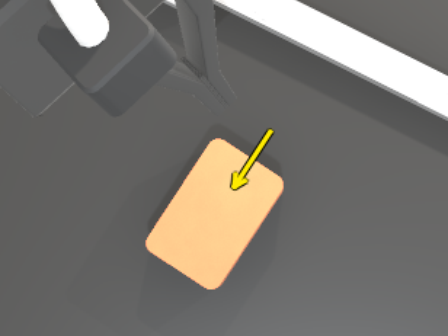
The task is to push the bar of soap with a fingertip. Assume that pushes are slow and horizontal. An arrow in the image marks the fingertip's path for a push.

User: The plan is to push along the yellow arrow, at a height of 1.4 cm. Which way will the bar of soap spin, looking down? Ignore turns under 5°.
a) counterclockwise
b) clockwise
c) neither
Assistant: c
